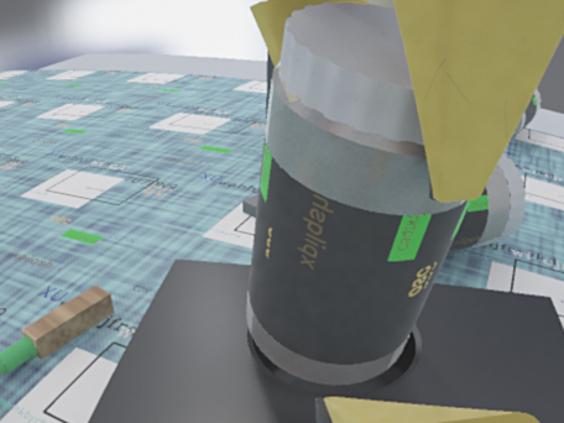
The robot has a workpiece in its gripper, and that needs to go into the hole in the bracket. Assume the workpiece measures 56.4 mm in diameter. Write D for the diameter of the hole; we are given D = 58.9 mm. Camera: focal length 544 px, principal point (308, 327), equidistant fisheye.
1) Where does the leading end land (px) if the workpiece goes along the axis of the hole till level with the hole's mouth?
(325, 334)

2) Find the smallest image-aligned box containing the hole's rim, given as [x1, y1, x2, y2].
[252, 288, 416, 393]

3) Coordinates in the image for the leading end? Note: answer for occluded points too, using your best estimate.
(327, 319)

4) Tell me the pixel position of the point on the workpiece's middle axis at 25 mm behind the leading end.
(340, 269)

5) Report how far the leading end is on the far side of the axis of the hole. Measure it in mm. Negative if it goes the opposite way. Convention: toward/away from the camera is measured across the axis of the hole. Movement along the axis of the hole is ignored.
-1

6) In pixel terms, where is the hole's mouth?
(335, 334)

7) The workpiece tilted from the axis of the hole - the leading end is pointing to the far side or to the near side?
Far side

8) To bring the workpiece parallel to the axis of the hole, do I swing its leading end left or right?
Right

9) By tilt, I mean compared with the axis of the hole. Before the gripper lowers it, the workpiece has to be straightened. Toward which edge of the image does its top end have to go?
Left

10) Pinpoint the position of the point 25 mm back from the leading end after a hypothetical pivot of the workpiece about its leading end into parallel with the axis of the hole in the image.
(332, 258)

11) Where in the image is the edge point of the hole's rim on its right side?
(416, 341)

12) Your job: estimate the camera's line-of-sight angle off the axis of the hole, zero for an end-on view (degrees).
51°

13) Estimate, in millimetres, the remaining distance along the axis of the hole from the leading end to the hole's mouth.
7 mm
